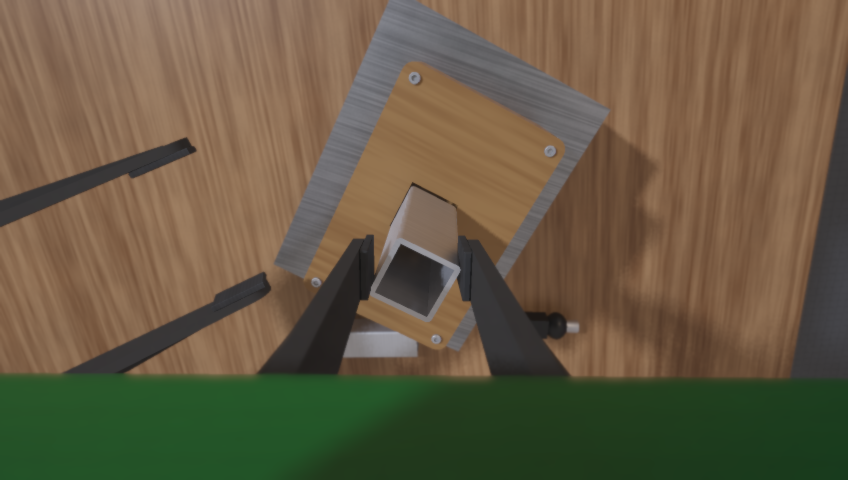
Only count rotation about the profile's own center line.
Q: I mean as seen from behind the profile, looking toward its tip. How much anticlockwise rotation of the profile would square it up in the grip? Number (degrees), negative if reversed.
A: 26.2
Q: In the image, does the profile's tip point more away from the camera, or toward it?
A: away
